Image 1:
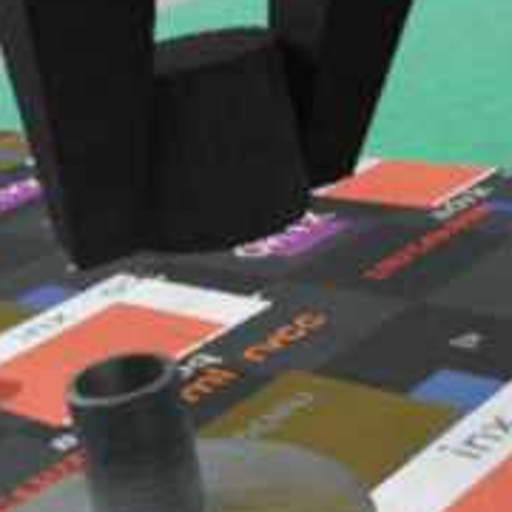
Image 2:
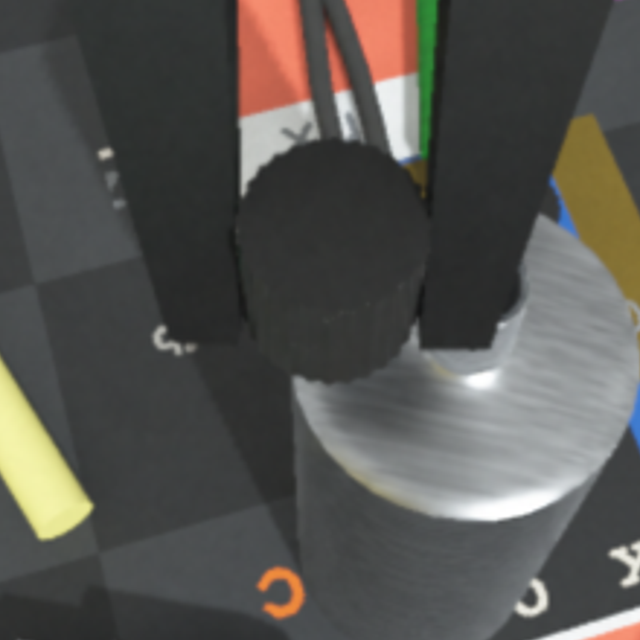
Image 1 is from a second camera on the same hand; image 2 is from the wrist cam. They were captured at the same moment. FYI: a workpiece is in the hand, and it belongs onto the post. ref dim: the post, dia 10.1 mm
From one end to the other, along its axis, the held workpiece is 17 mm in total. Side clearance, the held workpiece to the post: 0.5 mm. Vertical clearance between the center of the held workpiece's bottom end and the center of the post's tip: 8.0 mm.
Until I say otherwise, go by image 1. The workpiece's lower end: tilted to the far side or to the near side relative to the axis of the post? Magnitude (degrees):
0 deg
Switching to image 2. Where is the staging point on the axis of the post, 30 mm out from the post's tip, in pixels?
(520, 128)
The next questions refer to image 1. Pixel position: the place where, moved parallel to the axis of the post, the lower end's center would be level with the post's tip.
(240, 299)
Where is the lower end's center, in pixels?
(224, 220)
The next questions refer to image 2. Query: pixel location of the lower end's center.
(330, 303)
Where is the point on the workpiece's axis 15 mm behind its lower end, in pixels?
(333, 230)
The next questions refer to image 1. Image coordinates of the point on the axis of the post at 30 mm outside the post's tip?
(42, 41)
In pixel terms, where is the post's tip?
(120, 375)
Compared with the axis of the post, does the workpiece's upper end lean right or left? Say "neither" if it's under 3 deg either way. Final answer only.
neither
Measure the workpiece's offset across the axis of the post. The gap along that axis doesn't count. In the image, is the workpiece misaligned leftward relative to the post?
No
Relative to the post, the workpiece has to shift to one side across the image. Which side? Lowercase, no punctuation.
left
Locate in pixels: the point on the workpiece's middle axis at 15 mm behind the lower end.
(192, 66)
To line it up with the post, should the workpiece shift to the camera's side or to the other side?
the camera's side
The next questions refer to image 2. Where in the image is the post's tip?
(481, 283)
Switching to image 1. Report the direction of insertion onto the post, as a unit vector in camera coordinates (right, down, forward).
[0.20, 0.95, 0.25]
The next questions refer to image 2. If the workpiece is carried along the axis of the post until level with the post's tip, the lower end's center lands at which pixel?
(329, 335)
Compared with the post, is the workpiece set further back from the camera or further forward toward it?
Further forward
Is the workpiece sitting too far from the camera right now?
No
